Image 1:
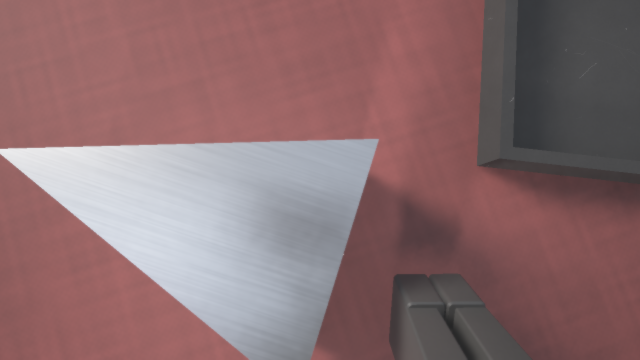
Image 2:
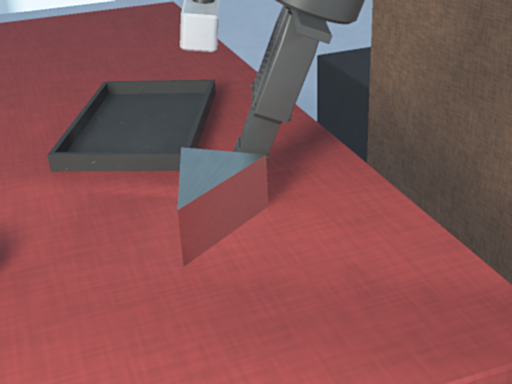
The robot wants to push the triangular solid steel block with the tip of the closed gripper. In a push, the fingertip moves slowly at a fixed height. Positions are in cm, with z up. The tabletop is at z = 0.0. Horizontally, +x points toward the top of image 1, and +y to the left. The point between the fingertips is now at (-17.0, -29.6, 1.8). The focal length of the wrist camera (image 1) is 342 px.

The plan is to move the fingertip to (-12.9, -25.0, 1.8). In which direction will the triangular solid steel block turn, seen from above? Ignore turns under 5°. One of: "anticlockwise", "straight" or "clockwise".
anticlockwise
